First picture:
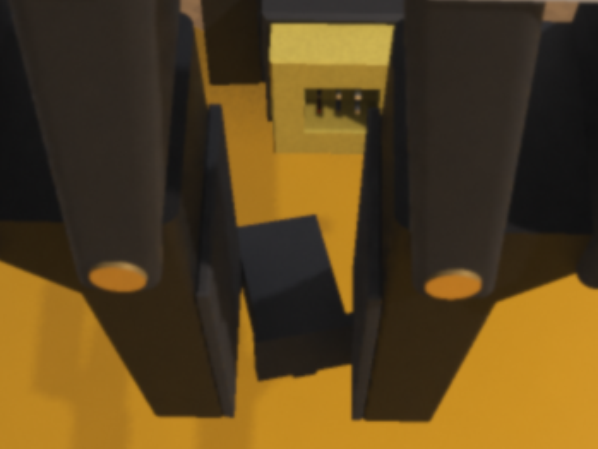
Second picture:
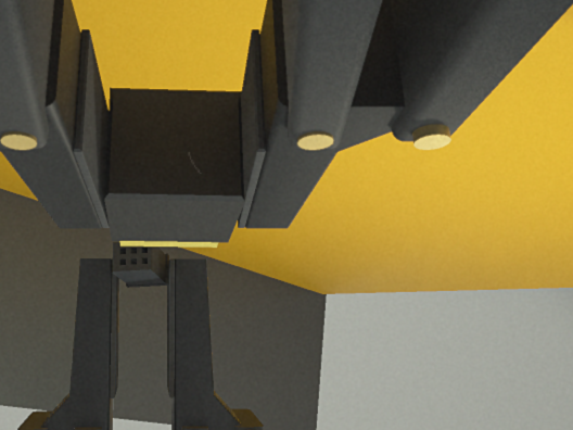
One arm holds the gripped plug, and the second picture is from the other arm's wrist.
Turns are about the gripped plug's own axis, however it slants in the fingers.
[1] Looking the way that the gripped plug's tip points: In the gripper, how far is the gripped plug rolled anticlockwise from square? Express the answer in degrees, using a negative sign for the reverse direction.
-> -0.1
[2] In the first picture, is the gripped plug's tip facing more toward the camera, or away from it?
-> away
